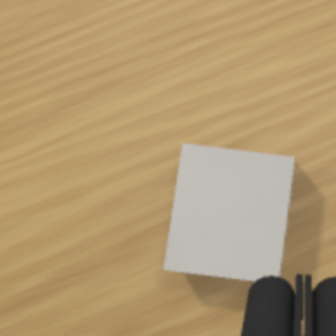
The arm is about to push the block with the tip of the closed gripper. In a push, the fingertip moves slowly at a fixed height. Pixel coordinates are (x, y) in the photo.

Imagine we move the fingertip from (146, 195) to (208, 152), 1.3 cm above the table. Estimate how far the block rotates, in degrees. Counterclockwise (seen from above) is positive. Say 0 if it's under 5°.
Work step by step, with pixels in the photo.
In the photo, it goes mostly right.
The center of mass is at (233, 212).
The push's line passes above the center of mass.
Pushing right, above the center of mass, turns it clockwise.
Answer: -28
